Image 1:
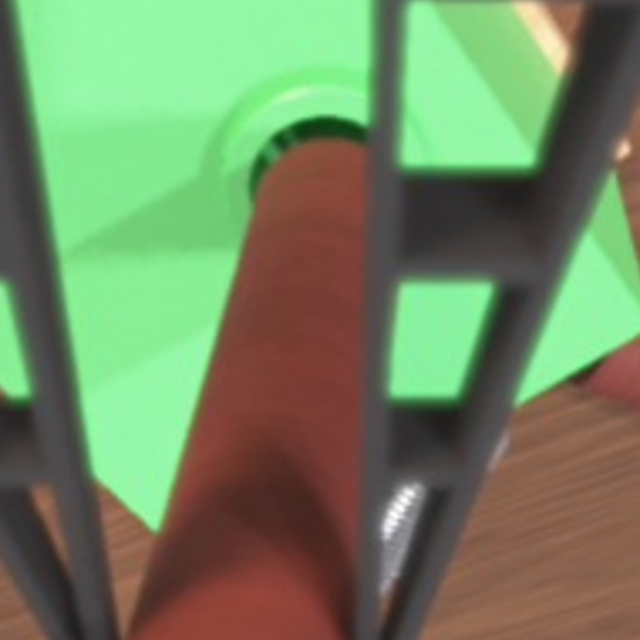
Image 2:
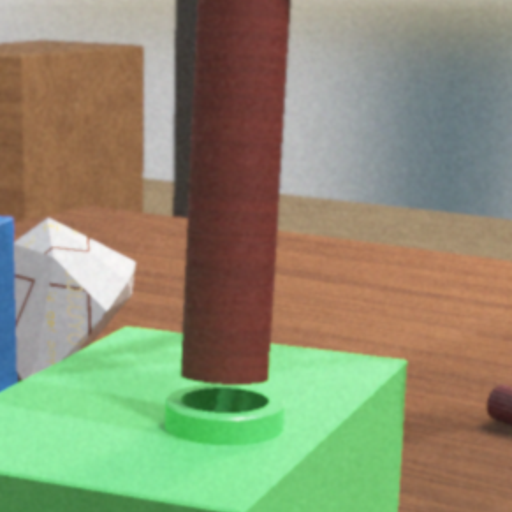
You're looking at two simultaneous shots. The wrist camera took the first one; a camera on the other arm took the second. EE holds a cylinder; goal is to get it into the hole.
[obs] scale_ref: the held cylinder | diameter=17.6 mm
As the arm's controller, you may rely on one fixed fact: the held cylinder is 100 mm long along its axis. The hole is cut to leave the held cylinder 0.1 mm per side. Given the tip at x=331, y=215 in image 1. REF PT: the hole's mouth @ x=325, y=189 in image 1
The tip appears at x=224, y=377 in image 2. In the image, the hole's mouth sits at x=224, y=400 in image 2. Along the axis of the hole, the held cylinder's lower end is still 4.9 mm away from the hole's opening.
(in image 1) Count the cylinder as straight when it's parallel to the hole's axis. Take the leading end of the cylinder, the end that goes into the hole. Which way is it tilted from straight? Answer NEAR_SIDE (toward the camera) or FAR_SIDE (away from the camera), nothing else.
FAR_SIDE
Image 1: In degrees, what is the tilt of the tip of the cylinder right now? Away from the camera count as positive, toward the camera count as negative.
+5°
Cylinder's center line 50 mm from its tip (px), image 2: x=238, y=119
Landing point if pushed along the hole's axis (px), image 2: x=223, y=401
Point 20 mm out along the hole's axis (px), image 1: x=325, y=283
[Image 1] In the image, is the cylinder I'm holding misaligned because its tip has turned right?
Yes
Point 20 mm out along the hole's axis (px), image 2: x=227, y=302
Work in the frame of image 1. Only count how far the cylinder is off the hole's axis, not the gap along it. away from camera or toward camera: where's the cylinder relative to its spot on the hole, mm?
away from camera, 0.6 mm
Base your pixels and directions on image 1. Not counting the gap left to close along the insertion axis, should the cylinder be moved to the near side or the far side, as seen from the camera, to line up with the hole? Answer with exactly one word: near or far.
near
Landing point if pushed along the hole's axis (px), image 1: x=330, y=194
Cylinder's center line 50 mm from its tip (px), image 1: x=282, y=450
